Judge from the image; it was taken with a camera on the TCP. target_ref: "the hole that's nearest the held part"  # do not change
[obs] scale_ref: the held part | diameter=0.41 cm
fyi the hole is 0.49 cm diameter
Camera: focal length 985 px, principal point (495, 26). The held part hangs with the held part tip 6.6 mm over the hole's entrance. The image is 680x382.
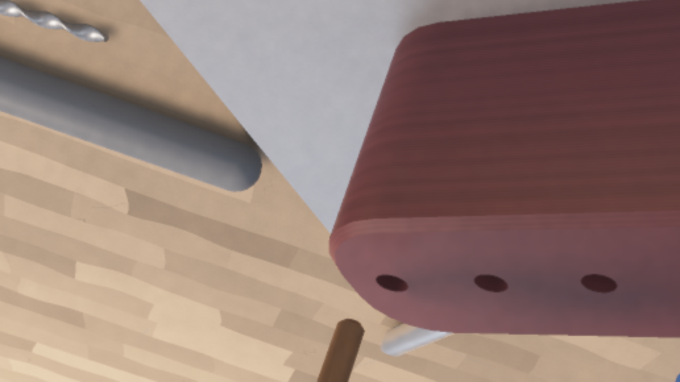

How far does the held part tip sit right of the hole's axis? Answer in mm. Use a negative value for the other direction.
-3.7
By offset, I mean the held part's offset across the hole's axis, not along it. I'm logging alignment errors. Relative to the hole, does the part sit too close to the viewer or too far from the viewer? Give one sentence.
It sits too far from the viewer.
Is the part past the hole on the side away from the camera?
Yes
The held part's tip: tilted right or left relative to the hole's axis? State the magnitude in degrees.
Right, 1.5°
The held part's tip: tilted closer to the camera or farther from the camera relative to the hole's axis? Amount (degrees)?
Closer, 0.4°
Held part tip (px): (352, 323)
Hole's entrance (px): (391, 283)
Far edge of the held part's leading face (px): (351, 326)
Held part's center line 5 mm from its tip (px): (341, 356)
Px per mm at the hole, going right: 6.9
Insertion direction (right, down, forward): [0.19, -0.73, 0.66]
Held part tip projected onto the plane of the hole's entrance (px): (365, 280)
